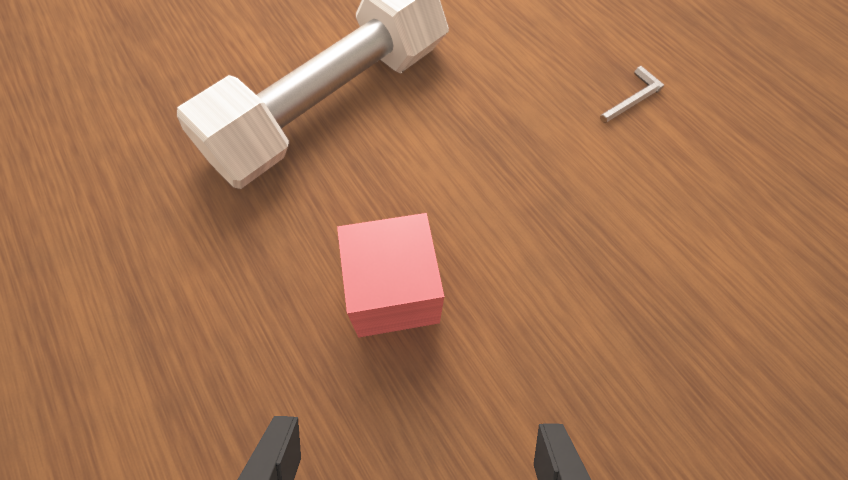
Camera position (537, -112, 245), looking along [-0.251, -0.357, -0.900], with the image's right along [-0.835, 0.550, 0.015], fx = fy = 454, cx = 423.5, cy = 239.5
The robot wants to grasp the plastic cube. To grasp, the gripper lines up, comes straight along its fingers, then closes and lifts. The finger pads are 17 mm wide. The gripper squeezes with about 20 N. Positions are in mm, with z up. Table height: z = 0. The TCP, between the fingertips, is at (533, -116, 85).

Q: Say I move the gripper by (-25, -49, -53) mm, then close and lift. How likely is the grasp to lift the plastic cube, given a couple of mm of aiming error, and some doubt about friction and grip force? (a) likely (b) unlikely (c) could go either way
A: b

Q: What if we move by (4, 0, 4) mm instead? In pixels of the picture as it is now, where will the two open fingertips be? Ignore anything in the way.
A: (284, 445) and (528, 451)

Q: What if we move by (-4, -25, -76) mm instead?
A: (319, 393) and (473, 398)

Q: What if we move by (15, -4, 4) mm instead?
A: (247, 454) and (494, 461)
